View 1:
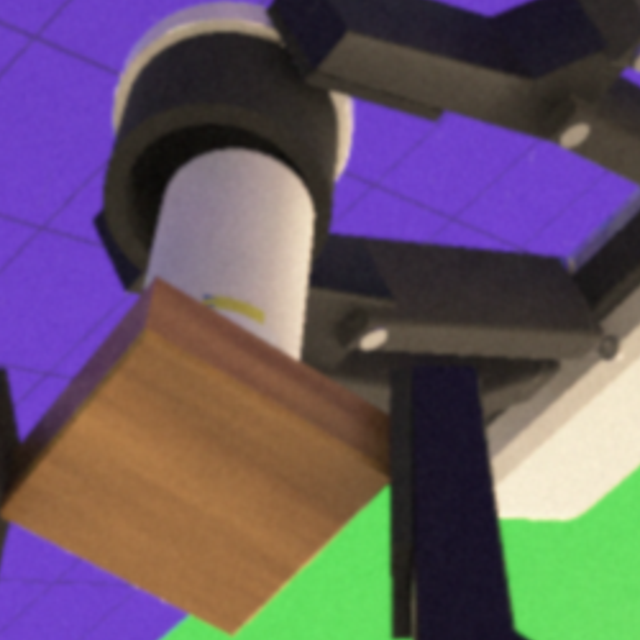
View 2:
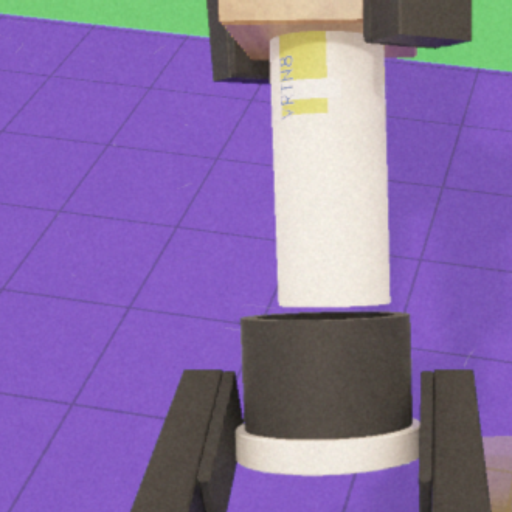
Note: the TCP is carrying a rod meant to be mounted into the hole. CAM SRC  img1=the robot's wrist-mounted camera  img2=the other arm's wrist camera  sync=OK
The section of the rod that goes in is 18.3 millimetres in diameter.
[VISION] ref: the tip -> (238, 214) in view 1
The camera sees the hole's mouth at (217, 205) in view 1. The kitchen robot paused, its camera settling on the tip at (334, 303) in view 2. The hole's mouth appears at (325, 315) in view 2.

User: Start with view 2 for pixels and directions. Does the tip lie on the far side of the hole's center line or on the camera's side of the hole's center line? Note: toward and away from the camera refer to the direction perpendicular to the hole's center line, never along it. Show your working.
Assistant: View 2: tip at (334, 303), hole at (325, 315)
View 1: tip at (238, 214), hole at (217, 205)
Let g be the gap along the axis, d the offset away from view 2's camera, and s the offset to the right in view 2
s ≈ 1.5 mm
In view 2 it looks 1.9 mm out along the axis: 1.0 g + 0.06 d = 1.9
In view 1 it looks 2.7 mm across the axis (right is positive): -0.94 d + 0.34 s = 2.7
Solving: g = 2.0 mm, d = -2.3 mm
=> Camera's side
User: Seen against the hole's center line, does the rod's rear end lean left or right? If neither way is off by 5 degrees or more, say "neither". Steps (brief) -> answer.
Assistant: Tip at (334, 303)
30 mm back along its center line: (329, 119)
If it were straight, that would be at (329, 119)
The difference has a component of 0.0 px right
At about 6.18 px/mm, that's 0.0 / 6.18 = 0.0 mm
Its rear end leans asin(0.0 / 30) = 0° that way
=> neither
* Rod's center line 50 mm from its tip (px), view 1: (193, 487)
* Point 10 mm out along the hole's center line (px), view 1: (209, 251)
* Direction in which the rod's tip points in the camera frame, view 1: [0.03, -0.63, 0.78]
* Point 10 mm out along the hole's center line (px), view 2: (324, 255)
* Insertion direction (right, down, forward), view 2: [0.02, 0.99, 0.11]
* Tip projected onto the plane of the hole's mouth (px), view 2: (335, 316)
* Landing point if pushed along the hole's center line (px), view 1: (239, 205)
